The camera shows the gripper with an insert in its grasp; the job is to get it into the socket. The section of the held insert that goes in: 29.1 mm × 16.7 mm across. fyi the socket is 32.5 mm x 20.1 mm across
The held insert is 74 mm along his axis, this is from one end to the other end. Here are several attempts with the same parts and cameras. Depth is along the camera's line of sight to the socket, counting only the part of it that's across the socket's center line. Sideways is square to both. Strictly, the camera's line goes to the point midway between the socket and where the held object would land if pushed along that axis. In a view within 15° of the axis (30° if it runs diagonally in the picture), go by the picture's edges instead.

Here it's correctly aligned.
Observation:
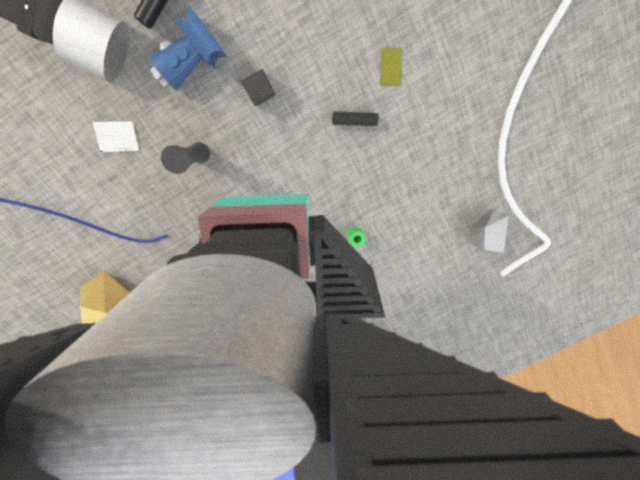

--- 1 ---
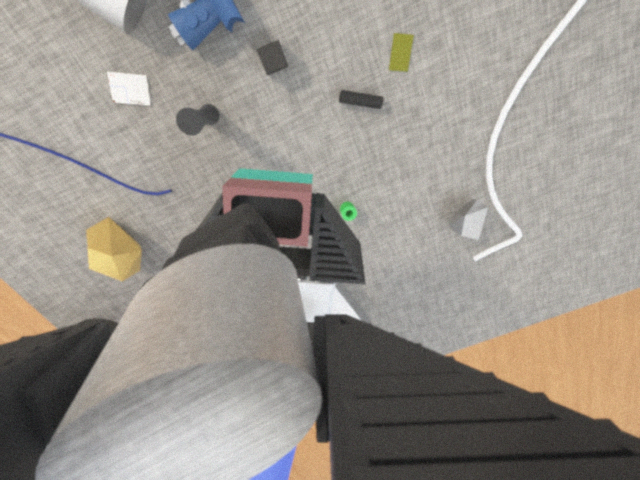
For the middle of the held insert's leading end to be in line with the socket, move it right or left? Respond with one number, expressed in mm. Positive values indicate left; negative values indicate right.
-10.7
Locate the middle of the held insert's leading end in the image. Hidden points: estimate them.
(227, 237)
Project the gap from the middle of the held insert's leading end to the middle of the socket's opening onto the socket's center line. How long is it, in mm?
30.2 mm

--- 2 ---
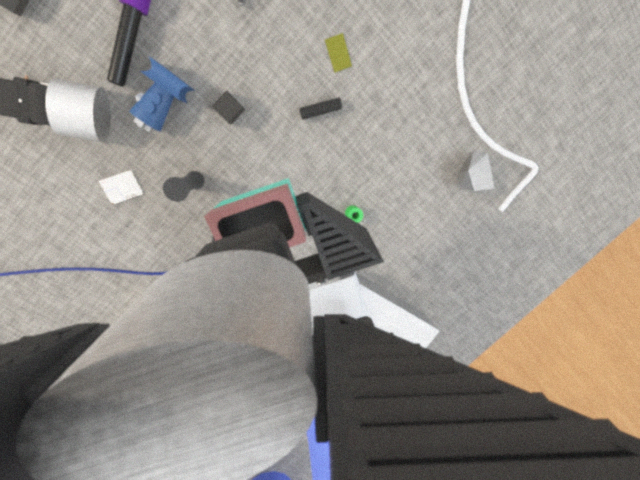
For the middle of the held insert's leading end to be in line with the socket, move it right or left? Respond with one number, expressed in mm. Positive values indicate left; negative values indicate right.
0.4
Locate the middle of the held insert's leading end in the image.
(247, 252)
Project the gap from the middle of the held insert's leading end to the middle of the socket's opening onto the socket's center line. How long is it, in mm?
27.6 mm

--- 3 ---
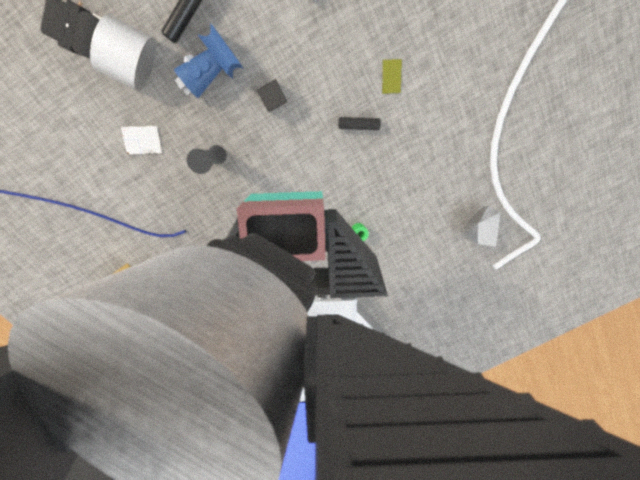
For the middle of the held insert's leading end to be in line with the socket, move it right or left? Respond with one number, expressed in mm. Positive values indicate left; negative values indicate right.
1.0
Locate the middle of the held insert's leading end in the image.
(275, 267)
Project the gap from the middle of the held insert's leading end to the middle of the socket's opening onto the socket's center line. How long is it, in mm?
27.8 mm

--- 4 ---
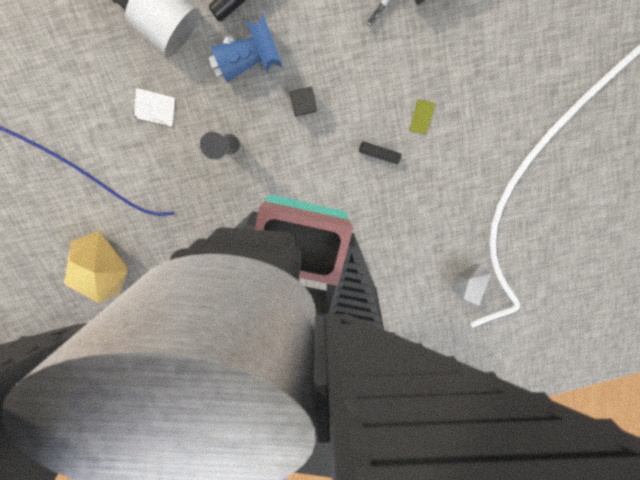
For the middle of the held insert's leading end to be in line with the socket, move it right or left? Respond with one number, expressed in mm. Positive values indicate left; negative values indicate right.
-16.5
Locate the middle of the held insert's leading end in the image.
(254, 249)
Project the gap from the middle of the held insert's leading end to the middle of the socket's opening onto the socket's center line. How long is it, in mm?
12.8 mm

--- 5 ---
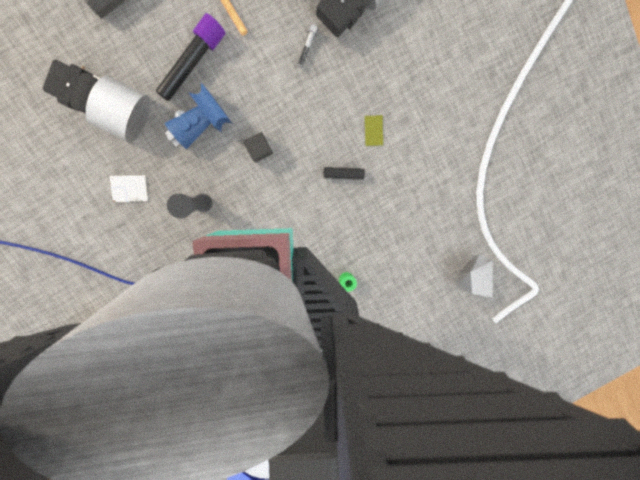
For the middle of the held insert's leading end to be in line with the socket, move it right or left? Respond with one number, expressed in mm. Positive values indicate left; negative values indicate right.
-1.5
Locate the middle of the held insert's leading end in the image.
(229, 272)
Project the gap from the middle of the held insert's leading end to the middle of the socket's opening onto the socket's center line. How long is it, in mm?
12.8 mm

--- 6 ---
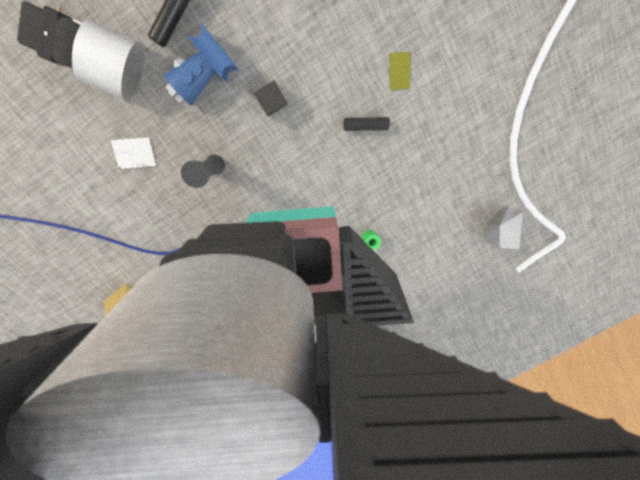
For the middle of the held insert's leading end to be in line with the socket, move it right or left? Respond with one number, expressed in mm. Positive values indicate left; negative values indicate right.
-17.7
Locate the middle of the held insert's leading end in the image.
(248, 242)
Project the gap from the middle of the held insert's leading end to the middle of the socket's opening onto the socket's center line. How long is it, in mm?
2.8 mm

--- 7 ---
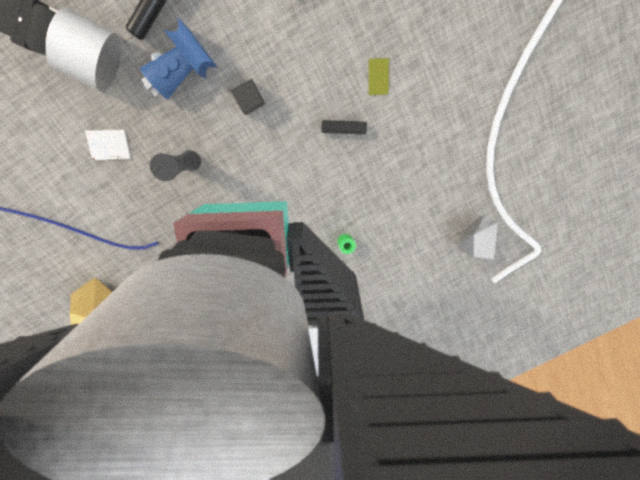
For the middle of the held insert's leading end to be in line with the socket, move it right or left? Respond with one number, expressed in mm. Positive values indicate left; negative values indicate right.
2.2
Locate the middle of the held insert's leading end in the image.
(234, 254)
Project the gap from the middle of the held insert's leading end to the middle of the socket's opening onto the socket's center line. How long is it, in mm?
2.0 mm
